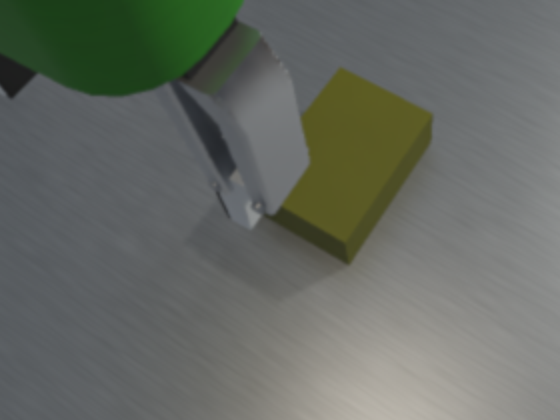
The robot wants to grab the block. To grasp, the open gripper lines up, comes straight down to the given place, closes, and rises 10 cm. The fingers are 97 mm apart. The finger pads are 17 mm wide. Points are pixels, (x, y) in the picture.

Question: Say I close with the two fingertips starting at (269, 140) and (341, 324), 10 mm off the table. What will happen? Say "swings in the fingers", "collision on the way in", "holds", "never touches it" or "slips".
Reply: slips
